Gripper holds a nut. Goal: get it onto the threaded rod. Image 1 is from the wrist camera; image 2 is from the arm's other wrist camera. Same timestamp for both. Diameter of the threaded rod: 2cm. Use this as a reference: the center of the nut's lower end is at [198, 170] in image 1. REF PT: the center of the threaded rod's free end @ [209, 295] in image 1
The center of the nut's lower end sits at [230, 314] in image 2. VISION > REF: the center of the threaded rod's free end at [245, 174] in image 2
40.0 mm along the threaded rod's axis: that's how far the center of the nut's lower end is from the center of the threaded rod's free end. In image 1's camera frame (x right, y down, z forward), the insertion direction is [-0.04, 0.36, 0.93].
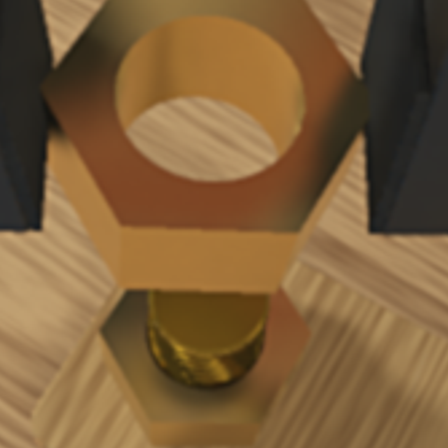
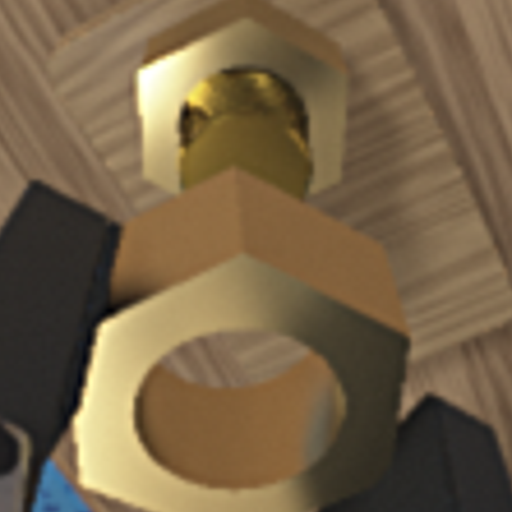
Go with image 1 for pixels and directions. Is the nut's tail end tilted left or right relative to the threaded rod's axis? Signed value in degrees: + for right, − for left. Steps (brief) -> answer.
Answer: Leading end at [198, 170]
10 mm back along its center line: [205, 128]
If it were straight, that would be at [200, 128]
The difference has a component of 4.1 px right
At about 8.72 px/mm, that's 4.1 / 8.72 = 0.5 mm
Its tail end leans asin(0.5 / 10) = 3° that way, so its leading end points left
So: +3
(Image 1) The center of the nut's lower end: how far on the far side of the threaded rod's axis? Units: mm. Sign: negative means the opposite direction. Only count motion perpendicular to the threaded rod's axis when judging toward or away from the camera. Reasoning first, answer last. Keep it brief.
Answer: Image 1: leading end at [198, 170], threaded rod at [209, 295]
Image 2: leading end at [230, 314], threaded rod at [245, 174]
Let g be the gap along the axis, d the offset away from image 1's camera, and s the offset to the right in image 1
s ≈ -3.1 mm
In image 1 it looks 15.1 mm out along the axis: 0.37 g + 0.93 d + 0.02 s = 15.1
In image 2 it looks 15.4 mm out along the axis: 0.44 g - 0.71 d + 0.55 s = 15.4
Solving: g = 39.7 mm, d = 0.5 mm
So: +0.5
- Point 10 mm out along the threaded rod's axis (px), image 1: [212, 270]
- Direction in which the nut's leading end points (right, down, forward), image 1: [-0.09, 0.36, 0.93]
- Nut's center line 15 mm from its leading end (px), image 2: [237, 401]
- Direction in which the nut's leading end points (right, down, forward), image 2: [-0.03, -0.68, 0.74]
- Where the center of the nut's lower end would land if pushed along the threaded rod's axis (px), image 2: [229, 160]
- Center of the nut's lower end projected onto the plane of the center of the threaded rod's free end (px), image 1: [190, 290]
